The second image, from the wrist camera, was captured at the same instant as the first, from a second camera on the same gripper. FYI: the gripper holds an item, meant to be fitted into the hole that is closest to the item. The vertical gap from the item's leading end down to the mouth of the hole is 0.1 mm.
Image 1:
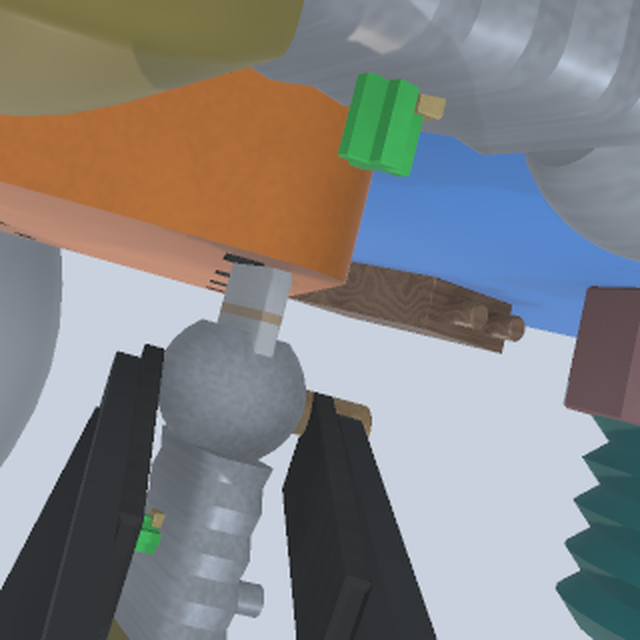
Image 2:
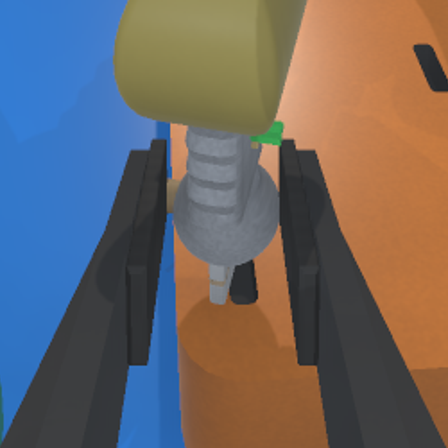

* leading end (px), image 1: (262, 268)
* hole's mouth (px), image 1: (242, 261)
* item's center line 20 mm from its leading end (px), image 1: (202, 492)
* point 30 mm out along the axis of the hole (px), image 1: (151, 601)
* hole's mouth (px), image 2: (240, 261)
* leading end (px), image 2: (227, 268)
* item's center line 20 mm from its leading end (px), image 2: (226, 152)
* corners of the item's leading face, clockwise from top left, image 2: (229, 234), (242, 236), (224, 305), (209, 302)
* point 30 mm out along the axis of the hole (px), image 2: (241, 80)
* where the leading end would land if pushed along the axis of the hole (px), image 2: (227, 269)
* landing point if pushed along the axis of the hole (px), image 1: (262, 266)

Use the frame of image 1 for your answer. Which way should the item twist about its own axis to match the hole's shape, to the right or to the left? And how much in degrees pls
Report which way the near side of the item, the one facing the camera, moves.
17° left

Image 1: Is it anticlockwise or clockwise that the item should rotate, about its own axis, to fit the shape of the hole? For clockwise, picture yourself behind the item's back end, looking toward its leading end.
anticlockwise

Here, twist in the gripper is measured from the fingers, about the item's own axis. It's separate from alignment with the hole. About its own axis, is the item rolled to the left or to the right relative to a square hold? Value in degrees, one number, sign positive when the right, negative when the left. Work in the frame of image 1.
13

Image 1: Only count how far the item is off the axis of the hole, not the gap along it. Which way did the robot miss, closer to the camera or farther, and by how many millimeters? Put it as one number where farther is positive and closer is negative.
-1.0 mm

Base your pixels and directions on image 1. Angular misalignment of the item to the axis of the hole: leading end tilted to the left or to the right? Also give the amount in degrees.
0°

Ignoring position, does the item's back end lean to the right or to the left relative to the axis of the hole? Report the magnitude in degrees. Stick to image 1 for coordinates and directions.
0°
